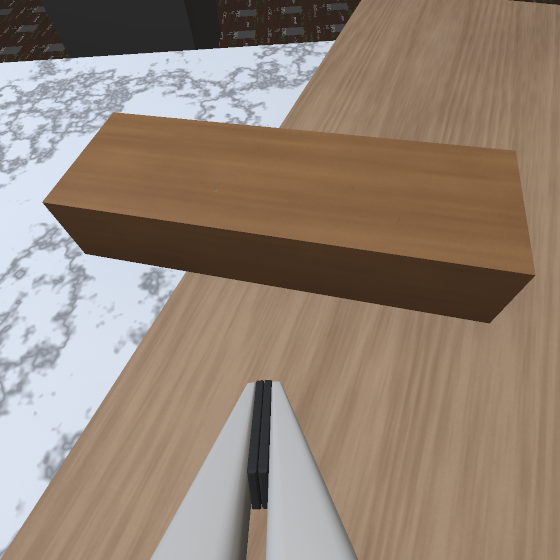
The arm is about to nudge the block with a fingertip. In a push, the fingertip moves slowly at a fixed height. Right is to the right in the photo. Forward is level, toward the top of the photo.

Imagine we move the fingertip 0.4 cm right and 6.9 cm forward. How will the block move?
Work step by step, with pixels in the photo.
The push goes from (265, 395) to (279, 228).
In the photo, it goes mostly up.
The center of mass is at (281, 206). Projected to the push's height, it's at (282, 219).
The push's line passes through the center of mass.
Pushing up, through the center of mass, slides it with almost no turn.
Answer: It slides along with almost no turn.

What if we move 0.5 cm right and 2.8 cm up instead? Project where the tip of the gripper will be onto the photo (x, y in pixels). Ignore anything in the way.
(273, 364)

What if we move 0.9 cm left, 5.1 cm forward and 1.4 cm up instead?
(239, 241)
